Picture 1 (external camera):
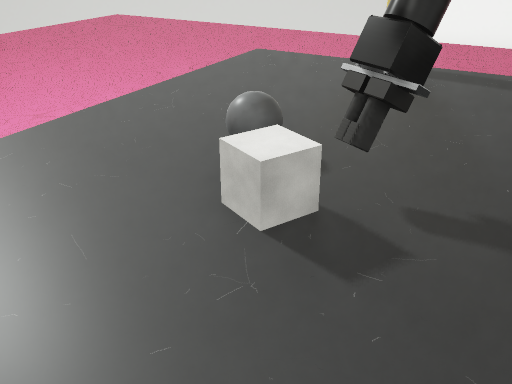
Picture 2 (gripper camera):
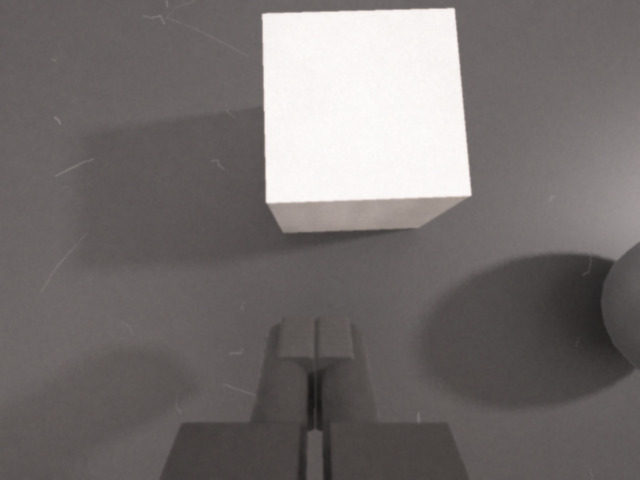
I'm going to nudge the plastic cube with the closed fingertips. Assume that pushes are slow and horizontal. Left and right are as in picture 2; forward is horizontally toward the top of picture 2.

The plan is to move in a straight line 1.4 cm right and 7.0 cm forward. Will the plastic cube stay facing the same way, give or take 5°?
Yes

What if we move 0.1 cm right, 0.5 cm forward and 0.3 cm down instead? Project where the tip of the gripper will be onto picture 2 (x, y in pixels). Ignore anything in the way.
(317, 335)

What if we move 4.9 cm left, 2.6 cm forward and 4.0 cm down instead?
(201, 276)
